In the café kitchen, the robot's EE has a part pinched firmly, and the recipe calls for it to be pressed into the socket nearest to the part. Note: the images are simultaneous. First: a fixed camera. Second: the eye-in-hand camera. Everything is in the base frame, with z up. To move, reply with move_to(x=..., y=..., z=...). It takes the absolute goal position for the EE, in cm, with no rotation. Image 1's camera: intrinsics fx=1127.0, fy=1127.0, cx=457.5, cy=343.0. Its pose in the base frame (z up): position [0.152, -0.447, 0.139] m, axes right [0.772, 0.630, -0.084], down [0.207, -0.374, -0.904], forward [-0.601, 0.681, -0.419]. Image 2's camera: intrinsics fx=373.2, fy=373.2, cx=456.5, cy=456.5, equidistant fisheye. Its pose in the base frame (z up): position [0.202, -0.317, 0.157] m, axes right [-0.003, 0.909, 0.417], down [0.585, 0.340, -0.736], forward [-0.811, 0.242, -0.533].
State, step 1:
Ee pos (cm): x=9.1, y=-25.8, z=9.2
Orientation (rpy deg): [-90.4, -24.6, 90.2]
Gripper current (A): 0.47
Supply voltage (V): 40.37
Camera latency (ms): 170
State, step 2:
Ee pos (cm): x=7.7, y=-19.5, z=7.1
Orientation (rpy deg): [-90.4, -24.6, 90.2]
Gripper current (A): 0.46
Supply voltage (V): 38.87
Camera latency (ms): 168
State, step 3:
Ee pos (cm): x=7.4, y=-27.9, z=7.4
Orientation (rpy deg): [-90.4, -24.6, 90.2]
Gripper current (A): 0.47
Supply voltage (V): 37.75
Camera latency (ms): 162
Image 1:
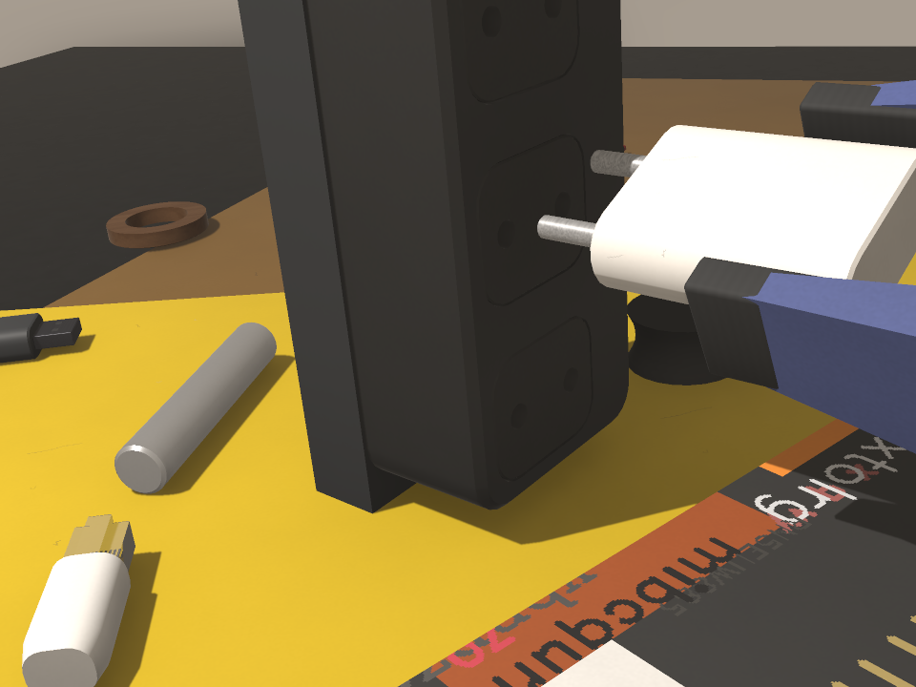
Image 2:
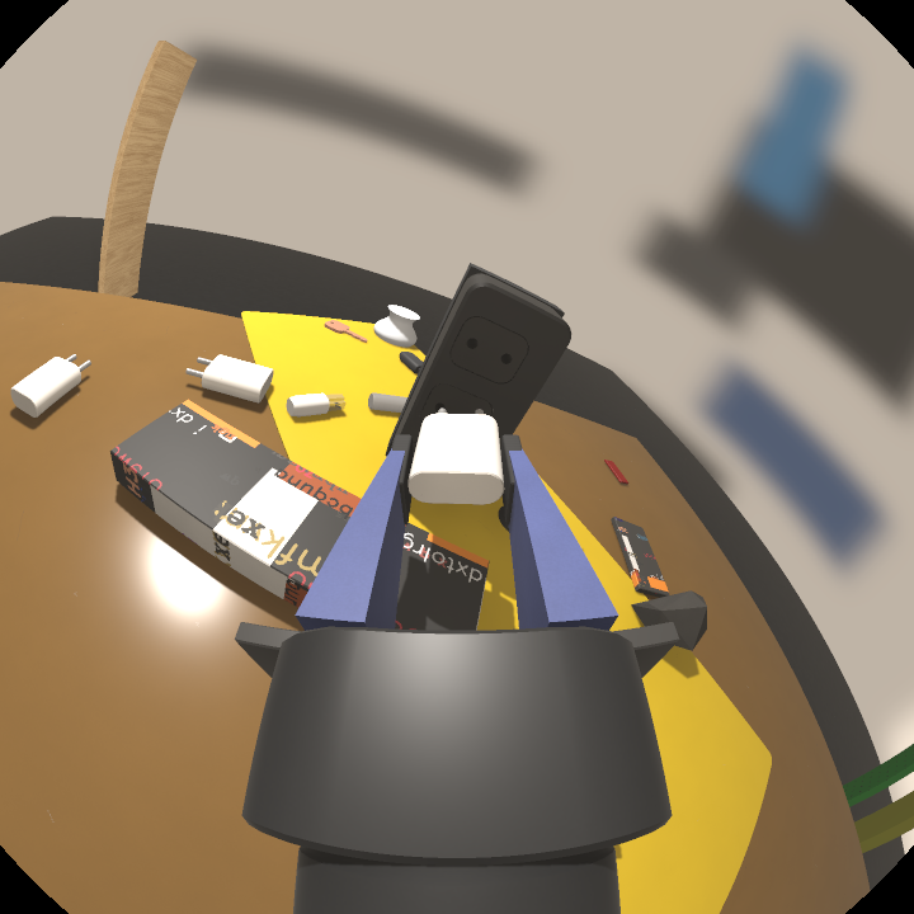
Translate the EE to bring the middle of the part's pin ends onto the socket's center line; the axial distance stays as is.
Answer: move_to(x=7.4, y=-27.9, z=6.7)
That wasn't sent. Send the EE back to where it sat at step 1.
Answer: move_to(x=9.1, y=-25.8, z=9.2)
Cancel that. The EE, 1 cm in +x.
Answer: move_to(x=8.4, y=-27.9, z=7.4)
